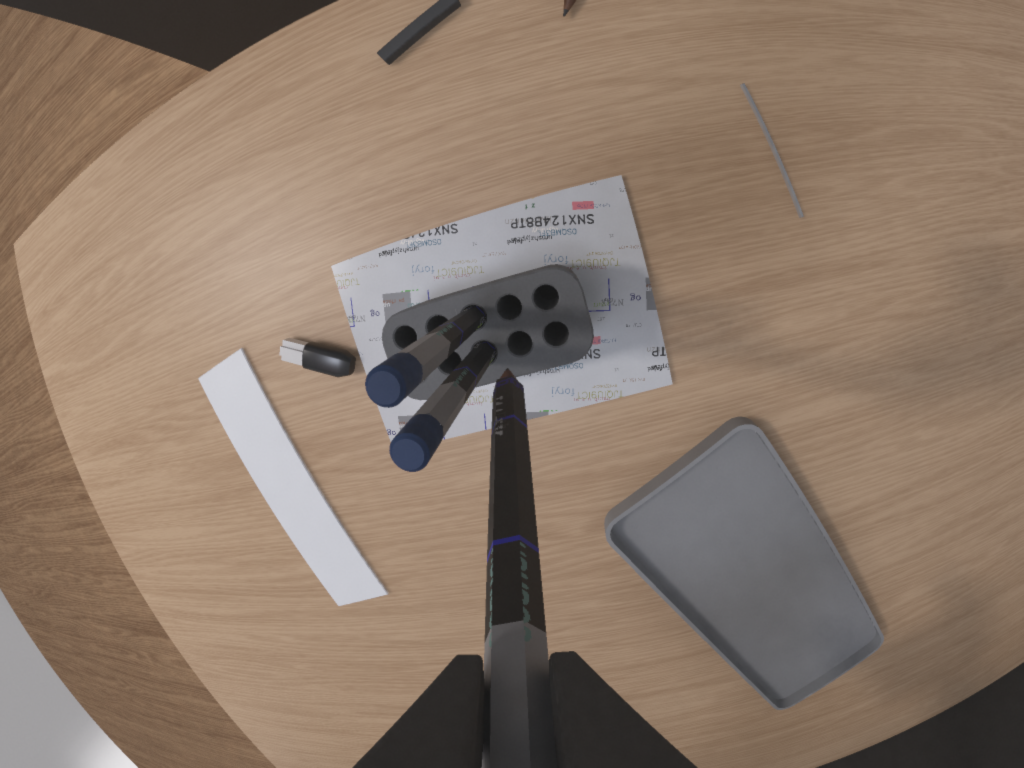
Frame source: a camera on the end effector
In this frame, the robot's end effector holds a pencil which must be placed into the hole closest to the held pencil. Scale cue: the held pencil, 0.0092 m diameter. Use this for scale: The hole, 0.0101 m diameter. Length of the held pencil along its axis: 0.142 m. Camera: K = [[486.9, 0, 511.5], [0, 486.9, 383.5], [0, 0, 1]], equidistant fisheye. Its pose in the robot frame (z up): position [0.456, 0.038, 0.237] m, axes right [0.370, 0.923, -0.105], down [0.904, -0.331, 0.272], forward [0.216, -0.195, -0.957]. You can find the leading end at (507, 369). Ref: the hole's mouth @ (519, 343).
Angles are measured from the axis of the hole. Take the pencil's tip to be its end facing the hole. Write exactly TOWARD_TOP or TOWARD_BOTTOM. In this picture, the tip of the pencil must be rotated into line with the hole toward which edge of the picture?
TOWARD_BOTTOM
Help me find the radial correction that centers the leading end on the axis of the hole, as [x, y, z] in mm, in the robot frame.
[0.0, 0.0, 0.0]
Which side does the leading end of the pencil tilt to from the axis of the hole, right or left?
left
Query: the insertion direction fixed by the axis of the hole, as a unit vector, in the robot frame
[0.00, 0.00, -1.00]
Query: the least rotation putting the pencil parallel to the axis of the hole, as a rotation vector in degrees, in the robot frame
[3, -10, 0]
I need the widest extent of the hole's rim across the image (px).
25
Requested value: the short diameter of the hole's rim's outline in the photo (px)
24
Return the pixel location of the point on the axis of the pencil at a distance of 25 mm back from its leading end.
(508, 405)
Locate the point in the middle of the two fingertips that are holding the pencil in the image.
(516, 680)
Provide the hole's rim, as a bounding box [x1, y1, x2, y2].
[507, 331, 532, 355]
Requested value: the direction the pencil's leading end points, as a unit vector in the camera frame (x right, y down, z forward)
[-0.02, -0.41, 0.91]
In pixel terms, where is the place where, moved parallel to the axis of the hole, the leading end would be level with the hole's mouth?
(519, 343)
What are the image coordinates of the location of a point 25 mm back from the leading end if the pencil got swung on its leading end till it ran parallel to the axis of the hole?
(496, 392)
